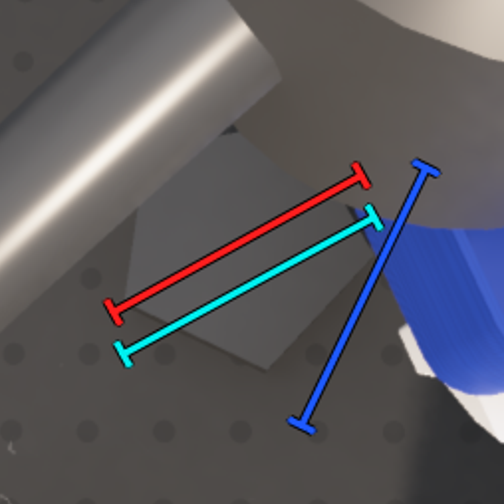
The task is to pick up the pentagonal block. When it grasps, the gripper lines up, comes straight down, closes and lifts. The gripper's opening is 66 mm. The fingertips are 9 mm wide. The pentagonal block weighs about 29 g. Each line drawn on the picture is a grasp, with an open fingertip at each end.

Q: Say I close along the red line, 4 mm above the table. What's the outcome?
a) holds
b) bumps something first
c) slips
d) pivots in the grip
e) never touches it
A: a
